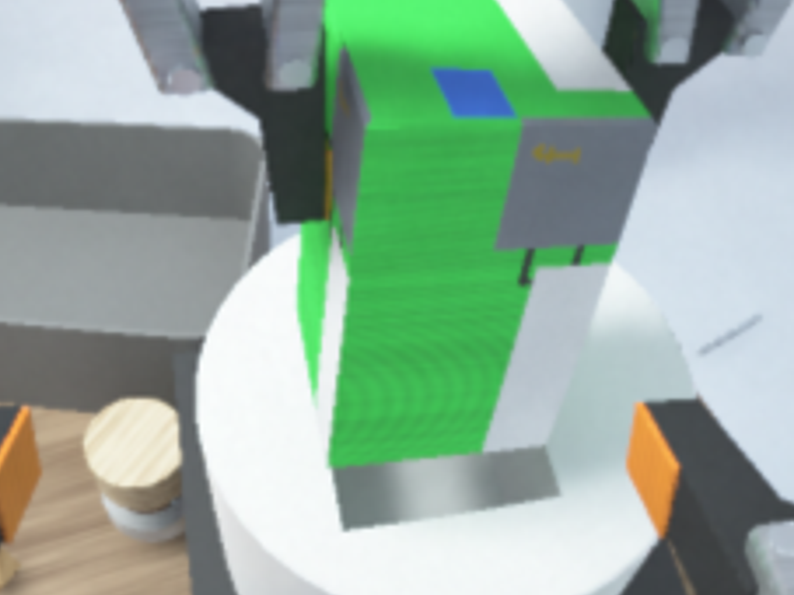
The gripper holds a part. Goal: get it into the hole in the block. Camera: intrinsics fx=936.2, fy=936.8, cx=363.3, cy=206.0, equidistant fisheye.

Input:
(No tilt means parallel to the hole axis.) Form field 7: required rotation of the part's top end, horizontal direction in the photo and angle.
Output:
Left, 2.2°
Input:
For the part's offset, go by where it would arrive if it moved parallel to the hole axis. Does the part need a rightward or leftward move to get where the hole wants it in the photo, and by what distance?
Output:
Rightward, 5 mm
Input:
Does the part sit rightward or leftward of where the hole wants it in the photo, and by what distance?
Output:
Leftward, 5 mm
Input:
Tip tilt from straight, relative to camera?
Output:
7.7° toward the camera.
